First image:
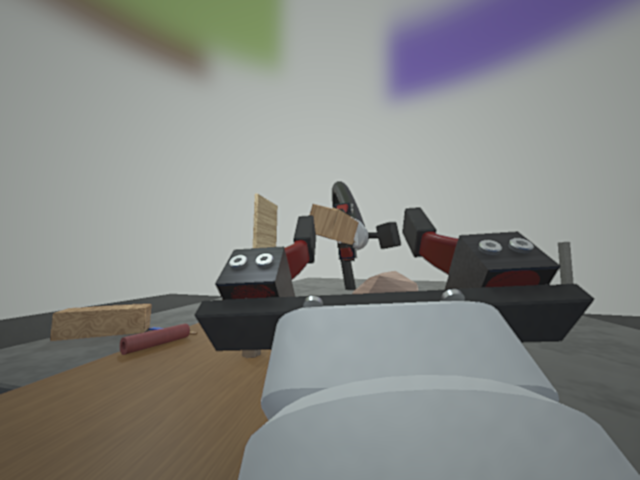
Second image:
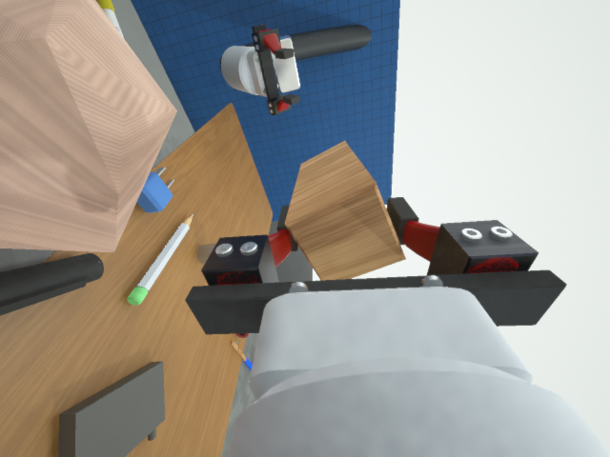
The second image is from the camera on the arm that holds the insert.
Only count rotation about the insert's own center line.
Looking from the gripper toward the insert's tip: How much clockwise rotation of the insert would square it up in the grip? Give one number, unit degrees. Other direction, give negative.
+23
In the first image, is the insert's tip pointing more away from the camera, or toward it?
Toward
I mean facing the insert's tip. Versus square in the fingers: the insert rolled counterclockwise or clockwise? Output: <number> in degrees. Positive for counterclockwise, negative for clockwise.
-23
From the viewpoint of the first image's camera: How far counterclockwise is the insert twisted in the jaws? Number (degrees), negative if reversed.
-23
